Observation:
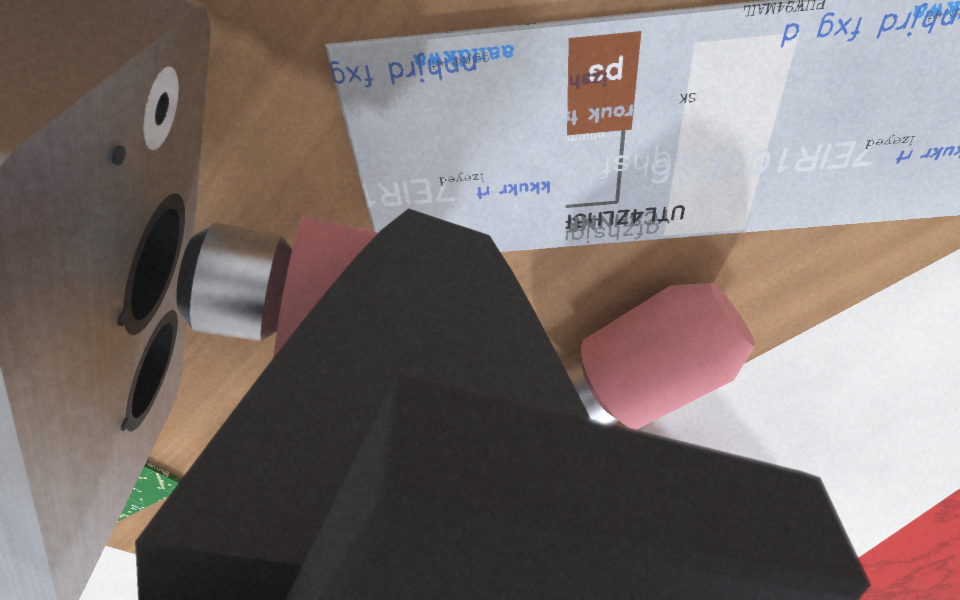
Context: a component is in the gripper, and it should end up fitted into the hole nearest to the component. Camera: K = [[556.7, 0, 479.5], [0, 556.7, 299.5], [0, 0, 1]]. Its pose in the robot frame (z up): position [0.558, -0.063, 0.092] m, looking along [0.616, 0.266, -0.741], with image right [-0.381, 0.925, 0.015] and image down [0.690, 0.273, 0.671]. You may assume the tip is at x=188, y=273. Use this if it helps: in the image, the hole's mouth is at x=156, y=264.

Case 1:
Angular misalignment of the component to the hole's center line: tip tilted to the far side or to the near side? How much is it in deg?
1° to the far side
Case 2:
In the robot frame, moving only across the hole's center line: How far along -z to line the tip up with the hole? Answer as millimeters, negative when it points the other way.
0.2
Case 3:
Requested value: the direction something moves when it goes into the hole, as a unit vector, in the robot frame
[0.00, -1.00, 0.00]
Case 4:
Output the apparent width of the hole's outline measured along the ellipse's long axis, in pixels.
117
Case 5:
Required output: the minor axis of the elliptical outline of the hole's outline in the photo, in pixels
33
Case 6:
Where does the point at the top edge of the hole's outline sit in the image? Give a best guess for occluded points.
x=174, y=209
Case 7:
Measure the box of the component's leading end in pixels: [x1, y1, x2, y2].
[176, 235, 200, 311]
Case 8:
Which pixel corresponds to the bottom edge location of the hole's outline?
x=138, y=320
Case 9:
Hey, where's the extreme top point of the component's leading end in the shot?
x=196, y=235
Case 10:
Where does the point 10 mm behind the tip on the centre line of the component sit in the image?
x=261, y=286
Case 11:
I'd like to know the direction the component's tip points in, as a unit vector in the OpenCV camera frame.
[-0.95, -0.18, -0.26]
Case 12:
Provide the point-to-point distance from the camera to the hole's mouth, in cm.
9.2 cm
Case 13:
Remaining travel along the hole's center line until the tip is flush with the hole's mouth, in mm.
4.4 mm
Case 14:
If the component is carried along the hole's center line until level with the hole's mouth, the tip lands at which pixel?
x=156, y=264
